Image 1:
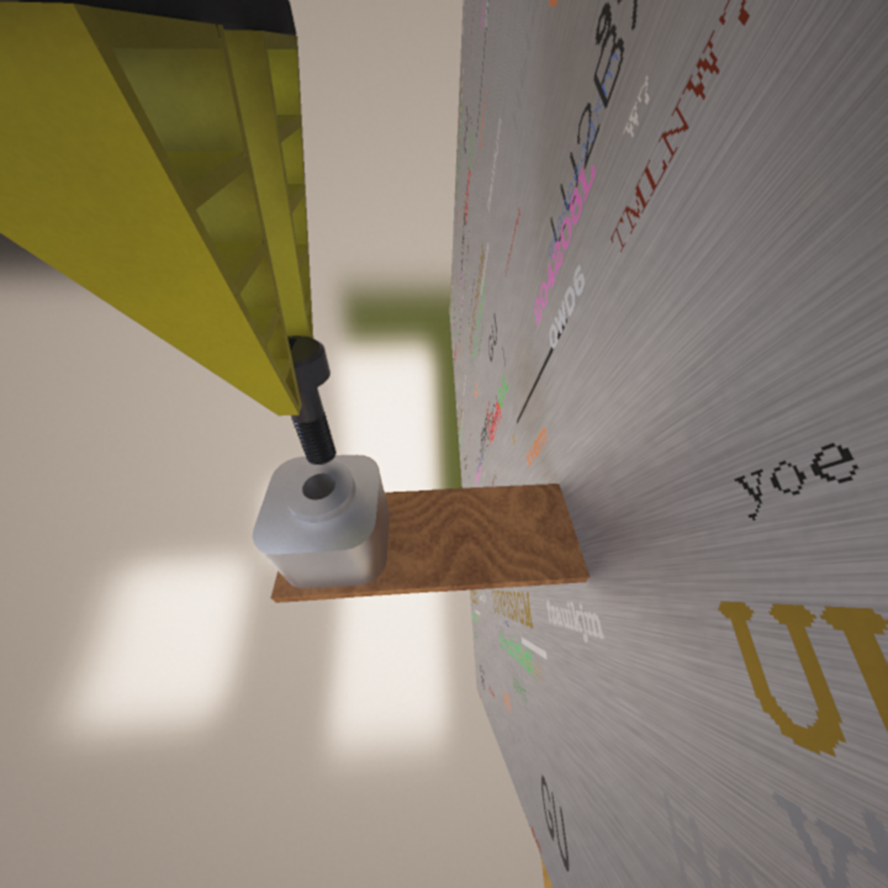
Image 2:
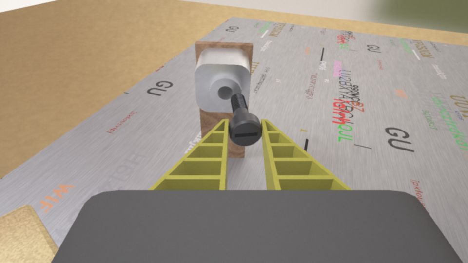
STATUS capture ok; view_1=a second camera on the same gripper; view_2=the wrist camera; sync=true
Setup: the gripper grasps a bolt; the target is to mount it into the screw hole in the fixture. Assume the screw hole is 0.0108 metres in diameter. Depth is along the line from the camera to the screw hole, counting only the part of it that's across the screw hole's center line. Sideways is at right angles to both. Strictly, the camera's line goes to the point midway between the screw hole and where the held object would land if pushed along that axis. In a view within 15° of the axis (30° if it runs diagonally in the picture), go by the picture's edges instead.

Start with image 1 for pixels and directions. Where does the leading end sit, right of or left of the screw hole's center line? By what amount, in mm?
4.7 mm right

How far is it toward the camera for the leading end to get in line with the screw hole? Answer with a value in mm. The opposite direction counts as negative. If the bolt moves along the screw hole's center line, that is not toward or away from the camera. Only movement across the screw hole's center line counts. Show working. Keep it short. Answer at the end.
Image 1: leading end at [321, 455], screw hole at [319, 486]
Image 2: leading end at [237, 99], screw hole at [225, 93]
Let g be the gap along the axis, d the offset away from image 1's camera, and s the offset to the right in image 1
s ≈ 4.7 mm
In image 1 it looks 9.0 mm out along the axis: 0.63 g + 0.78 d - 0.02 s = 9.0
In image 2 it looks 3.4 mm out along the axis: 0.5 g - 0.44 d + 0.75 s = 3.4
Solving: g = 5.9 mm, d = 6.9 mm
Answer: +6.9

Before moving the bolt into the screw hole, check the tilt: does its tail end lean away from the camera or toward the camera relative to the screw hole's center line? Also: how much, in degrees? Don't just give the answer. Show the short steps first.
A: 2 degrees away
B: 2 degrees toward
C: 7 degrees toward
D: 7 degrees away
If it were straight, the bolt would be seen about 43° from end-on
It's seen about 50° from end-on
Its tail end leans 50 - 43 = 7° away from the camera, so its leading end points toward the camera
Answer: D
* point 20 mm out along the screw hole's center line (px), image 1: [300, 447]
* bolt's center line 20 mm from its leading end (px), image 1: [305, 407]
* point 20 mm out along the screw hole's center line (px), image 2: [224, 109]
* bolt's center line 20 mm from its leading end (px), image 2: [241, 115]
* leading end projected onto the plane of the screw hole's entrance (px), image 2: [237, 94]
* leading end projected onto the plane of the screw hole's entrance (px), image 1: [326, 466]

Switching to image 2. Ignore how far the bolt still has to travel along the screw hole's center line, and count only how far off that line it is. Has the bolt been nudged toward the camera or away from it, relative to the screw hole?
Away from it

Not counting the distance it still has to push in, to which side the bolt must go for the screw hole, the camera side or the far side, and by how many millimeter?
To the camera side, 1.0 mm.

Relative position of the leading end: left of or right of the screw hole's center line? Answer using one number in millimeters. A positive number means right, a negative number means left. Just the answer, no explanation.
+8.4

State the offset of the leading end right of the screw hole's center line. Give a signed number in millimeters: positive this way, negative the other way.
+8.4

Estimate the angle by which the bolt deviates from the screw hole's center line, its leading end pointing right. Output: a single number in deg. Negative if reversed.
-7

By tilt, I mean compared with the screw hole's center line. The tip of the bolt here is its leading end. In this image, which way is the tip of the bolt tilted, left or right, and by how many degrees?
Left, 7 degrees
